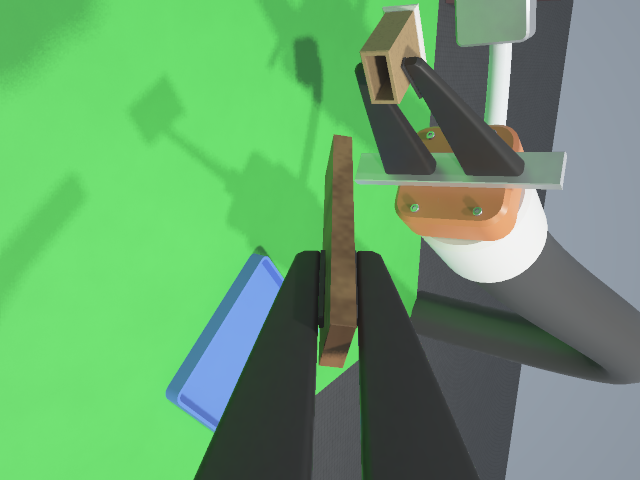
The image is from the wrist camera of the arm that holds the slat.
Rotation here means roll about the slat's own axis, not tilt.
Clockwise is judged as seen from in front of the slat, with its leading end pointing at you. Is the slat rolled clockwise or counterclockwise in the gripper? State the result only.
counterclockwise
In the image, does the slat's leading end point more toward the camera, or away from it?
away
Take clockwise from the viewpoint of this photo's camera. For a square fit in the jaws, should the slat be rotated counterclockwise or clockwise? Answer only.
counterclockwise
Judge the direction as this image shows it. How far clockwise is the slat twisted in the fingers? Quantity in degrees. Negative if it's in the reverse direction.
9.9
